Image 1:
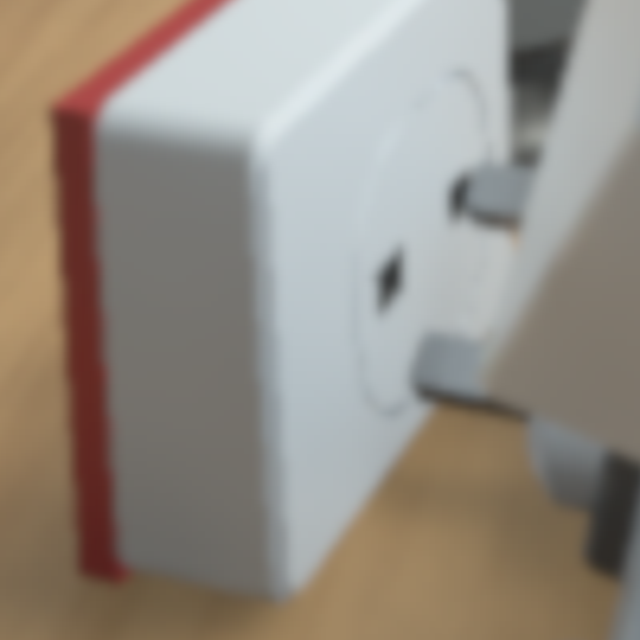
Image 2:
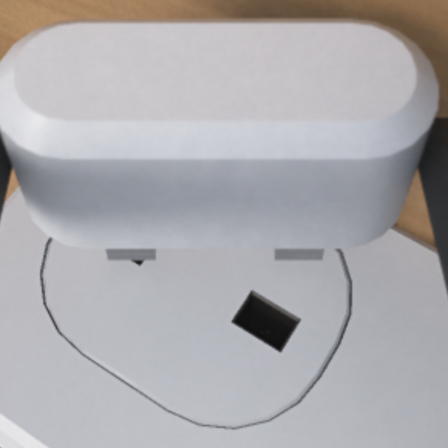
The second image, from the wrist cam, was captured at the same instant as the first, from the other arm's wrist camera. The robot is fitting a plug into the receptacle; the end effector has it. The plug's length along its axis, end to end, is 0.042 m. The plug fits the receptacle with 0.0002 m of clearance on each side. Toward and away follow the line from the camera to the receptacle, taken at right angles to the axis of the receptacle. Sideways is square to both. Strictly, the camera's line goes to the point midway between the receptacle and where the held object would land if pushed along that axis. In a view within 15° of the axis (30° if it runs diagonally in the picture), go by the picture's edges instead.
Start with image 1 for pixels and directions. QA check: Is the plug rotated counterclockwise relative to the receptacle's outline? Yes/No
Yes
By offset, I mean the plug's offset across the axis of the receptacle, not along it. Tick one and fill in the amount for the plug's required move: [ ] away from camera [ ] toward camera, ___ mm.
Toward camera, 1.6 mm
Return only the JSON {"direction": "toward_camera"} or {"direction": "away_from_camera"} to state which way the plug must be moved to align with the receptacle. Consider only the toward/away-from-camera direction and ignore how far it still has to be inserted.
{"direction": "toward_camera"}
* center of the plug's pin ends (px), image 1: (446, 276)
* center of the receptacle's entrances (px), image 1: (426, 237)
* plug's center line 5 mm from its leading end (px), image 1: (487, 283)
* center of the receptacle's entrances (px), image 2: (195, 277)
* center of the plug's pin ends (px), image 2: (215, 248)
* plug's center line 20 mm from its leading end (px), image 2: (215, 176)
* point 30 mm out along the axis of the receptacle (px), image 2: (191, 169)
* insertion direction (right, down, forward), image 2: [0.00, 0.57, 0.83]
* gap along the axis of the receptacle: 2.4 mm
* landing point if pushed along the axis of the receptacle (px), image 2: (215, 255)
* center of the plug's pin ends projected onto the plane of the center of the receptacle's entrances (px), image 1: (426, 273)
